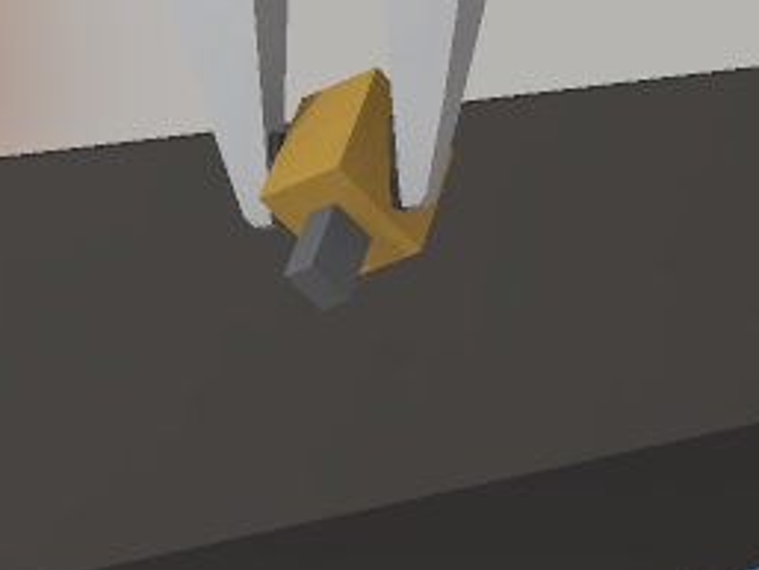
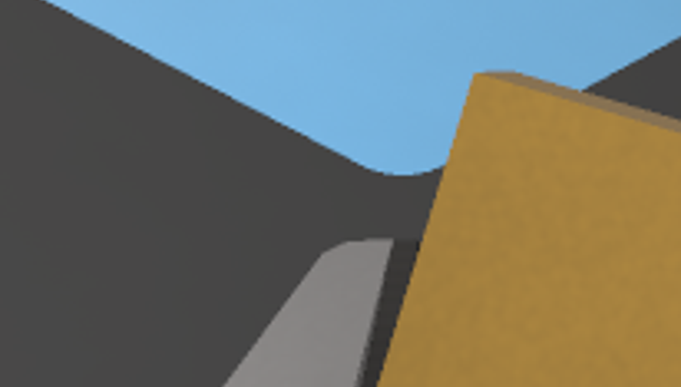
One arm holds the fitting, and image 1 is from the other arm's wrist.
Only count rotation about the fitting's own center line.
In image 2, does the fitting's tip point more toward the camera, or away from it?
Away
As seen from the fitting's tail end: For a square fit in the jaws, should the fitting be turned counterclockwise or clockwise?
Counterclockwise
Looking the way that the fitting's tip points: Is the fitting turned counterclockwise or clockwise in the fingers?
Clockwise
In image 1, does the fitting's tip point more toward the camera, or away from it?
Toward
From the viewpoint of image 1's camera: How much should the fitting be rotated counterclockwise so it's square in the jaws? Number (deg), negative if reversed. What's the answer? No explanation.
-17
